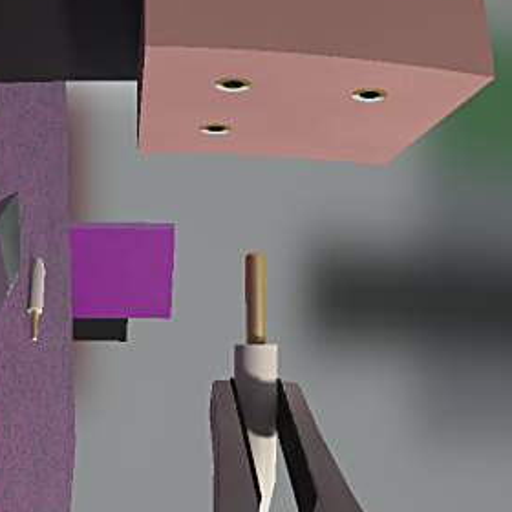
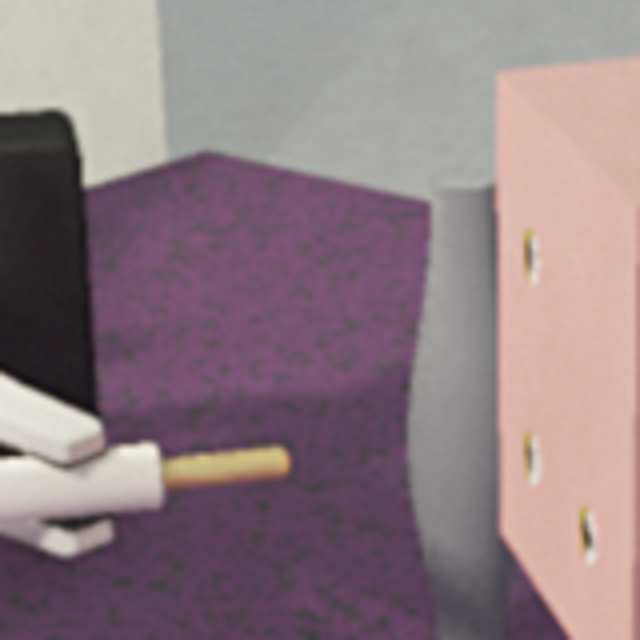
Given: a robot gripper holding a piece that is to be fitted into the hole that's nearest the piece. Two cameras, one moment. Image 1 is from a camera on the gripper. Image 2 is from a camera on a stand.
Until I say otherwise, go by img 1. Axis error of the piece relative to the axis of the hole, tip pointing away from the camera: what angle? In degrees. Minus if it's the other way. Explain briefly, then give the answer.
If it were straight, the piece would be seen about 81° from end-on
It's seen about 82° from end-on
Its back end leans 82 - 81 = 1° away from the camera, so its tip points toward the camera
Final answer: -1
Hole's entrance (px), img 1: (233, 84)
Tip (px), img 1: (255, 253)
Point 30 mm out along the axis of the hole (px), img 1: (236, 227)
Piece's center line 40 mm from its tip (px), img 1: (254, 457)
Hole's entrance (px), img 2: (531, 457)
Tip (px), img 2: (286, 462)
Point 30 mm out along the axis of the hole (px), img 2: (318, 481)
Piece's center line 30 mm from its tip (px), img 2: (69, 485)
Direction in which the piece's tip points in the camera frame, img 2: [0.99, -0.12, 0.10]
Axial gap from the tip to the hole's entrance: 34.7 mm
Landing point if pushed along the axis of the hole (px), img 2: (534, 434)
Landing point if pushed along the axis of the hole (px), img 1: (251, 88)
